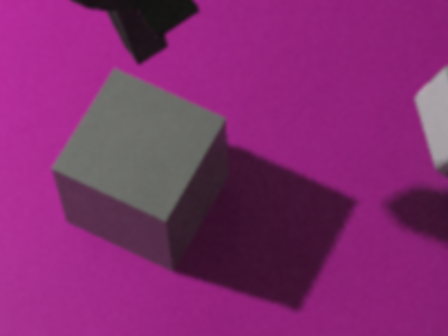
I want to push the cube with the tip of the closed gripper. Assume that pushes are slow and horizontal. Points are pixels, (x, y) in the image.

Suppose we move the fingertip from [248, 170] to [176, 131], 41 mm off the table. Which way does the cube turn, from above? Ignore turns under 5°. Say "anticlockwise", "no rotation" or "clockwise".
anticlockwise

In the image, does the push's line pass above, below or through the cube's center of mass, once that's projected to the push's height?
Above it

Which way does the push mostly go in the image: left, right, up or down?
left
